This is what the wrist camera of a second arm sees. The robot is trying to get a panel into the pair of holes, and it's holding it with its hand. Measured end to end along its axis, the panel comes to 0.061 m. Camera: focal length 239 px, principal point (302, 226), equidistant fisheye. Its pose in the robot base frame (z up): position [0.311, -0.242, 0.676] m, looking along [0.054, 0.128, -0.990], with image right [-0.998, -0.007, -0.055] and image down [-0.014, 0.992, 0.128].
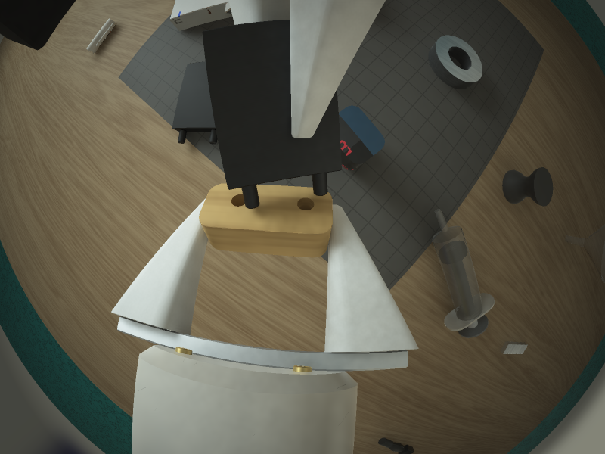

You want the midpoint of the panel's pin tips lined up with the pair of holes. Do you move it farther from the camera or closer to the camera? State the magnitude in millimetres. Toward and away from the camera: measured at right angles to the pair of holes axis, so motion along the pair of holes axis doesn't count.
Farther, 2 mm
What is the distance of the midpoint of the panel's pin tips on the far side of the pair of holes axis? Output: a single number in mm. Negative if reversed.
-2
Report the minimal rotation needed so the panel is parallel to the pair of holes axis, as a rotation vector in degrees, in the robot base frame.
[-23, -5, -7]
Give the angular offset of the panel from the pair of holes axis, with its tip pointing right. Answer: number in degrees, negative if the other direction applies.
5
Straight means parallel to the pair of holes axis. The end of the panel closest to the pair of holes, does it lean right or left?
It leans right.
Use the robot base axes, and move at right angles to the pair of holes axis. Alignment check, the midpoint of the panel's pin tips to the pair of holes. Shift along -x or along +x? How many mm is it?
+x, 6 mm
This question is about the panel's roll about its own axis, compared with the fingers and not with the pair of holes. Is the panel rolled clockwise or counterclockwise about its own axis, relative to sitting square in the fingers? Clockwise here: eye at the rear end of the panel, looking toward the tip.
Clockwise
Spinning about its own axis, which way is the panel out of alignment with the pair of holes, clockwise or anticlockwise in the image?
It's out anticlockwise.
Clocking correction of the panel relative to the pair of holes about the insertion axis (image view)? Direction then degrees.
CW 17 deg
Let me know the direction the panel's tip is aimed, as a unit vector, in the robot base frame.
[-0.08, 0.92, -0.38]
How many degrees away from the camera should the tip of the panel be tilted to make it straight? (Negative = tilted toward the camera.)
24°
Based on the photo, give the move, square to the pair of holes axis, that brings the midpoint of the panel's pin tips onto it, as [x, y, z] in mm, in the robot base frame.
[5.9, -0.9, -0.3]
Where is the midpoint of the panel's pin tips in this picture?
(287, 199)
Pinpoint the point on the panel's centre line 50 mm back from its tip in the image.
(269, 56)
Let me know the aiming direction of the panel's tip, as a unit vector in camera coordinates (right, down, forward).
[0.10, 0.86, 0.49]
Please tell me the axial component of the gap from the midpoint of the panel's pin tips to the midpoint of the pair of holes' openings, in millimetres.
2 mm
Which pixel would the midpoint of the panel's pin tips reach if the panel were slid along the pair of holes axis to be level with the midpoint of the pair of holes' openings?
(287, 204)
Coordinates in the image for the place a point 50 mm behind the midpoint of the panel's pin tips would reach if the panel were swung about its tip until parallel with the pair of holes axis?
(285, 55)
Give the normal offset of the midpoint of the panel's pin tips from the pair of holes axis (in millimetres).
6 mm
